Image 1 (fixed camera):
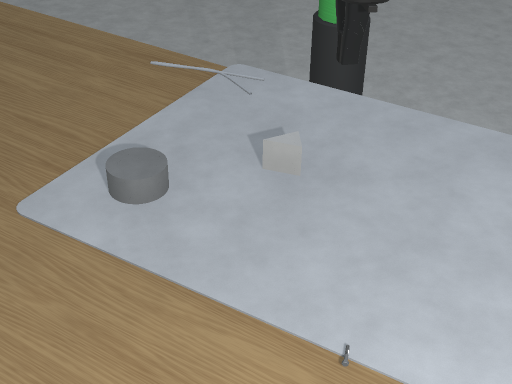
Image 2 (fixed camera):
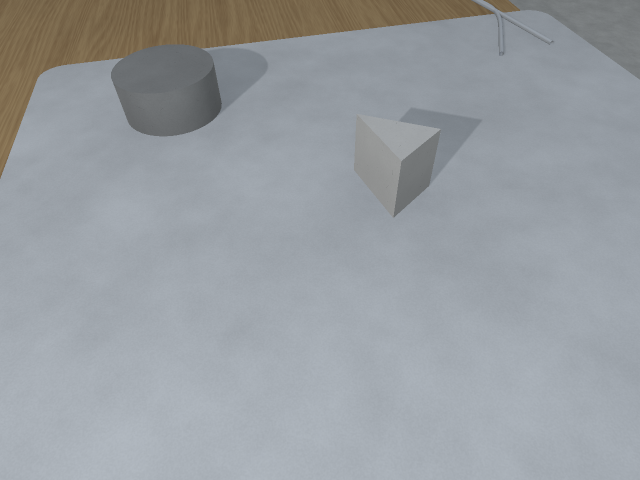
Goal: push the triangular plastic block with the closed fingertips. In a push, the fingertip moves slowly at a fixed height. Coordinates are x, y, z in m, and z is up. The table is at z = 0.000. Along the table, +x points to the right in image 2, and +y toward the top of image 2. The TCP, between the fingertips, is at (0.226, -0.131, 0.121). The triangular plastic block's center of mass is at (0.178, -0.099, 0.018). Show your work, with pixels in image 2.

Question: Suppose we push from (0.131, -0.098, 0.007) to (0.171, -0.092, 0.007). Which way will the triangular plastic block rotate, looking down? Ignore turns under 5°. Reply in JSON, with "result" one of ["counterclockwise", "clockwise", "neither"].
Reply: Center of mass: (395, 163)
Path: (305, 180) to (379, 173)
Looking along the push, its line passes 0.007 m left of the center of mass.
Pushing on the left turns it clockwise.
Answer: {"result": "clockwise"}
